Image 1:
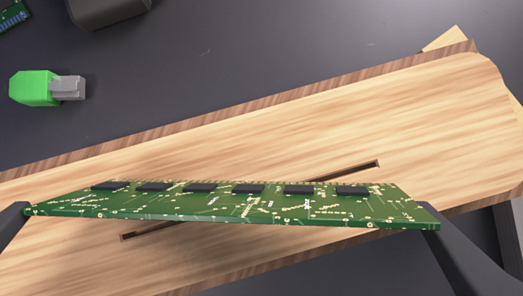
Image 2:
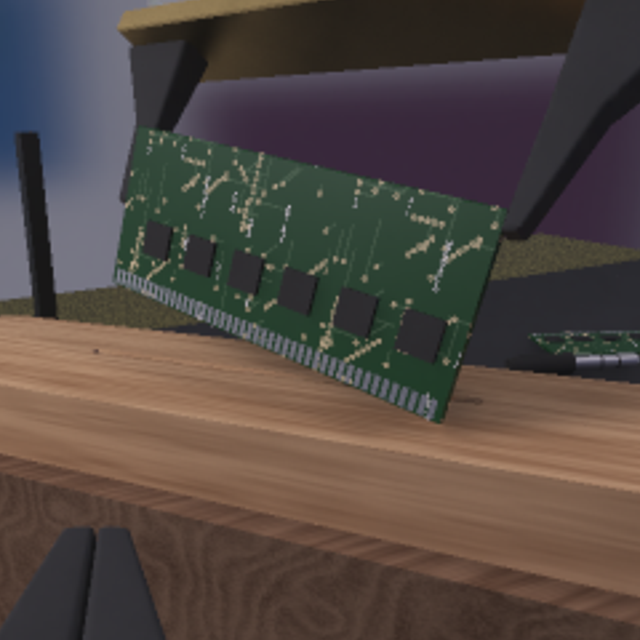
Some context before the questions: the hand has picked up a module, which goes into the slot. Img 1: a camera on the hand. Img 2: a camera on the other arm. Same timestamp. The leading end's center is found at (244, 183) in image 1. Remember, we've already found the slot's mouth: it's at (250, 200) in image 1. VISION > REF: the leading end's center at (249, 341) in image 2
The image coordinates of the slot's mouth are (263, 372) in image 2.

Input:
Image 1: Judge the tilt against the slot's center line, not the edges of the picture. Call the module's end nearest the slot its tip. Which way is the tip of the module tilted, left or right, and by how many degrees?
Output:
Right, 8.8 degrees
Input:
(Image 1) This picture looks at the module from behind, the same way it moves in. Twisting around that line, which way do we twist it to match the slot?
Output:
Counterclockwise.
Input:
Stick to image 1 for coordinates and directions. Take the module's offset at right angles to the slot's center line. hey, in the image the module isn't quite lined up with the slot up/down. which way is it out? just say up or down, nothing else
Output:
up
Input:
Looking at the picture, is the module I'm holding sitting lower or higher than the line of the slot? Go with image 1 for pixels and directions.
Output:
higher
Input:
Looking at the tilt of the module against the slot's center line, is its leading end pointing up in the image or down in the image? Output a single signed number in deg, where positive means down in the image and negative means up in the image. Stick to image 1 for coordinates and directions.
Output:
-10.4
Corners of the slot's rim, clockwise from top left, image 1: (126, 233), (370, 162), (372, 168), (127, 239)
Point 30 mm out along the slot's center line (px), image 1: (247, 209)
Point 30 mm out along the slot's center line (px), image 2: (261, 236)
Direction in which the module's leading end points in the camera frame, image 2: [-0.19, 0.93, 0.33]
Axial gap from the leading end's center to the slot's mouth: 9 mm
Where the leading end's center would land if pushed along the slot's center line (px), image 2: (250, 381)
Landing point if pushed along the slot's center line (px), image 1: (245, 182)
